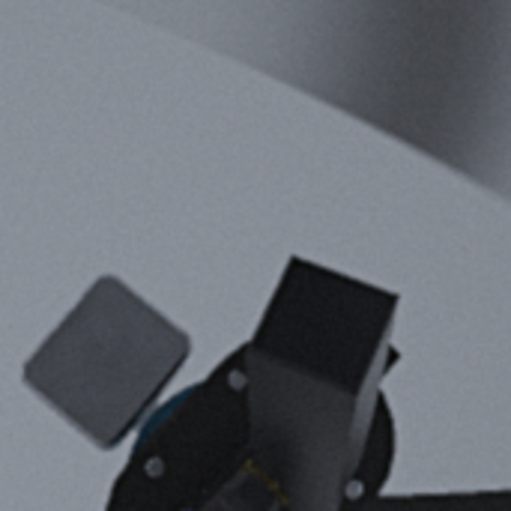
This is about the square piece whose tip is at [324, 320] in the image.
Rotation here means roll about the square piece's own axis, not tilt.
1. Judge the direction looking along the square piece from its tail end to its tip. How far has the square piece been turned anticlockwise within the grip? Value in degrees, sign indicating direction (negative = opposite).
-17
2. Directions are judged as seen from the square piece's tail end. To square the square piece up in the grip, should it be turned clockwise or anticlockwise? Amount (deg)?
anticlockwise, 17°
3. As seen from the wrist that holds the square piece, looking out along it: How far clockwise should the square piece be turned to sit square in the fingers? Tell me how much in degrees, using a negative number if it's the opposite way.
-17
